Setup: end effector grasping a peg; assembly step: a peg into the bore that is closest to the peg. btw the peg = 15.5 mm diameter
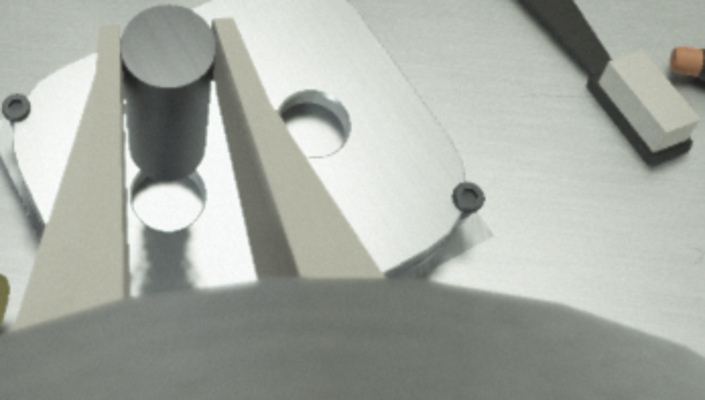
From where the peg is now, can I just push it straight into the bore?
Yes. It's lined up and straight, so guide it straight in.
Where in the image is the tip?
[167, 144]
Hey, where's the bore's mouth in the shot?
[167, 194]
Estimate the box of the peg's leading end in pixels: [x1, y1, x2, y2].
[127, 108, 206, 181]
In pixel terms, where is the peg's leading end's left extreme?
[127, 144]
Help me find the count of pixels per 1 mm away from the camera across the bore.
4.3
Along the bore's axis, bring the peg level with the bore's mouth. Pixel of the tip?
[167, 194]
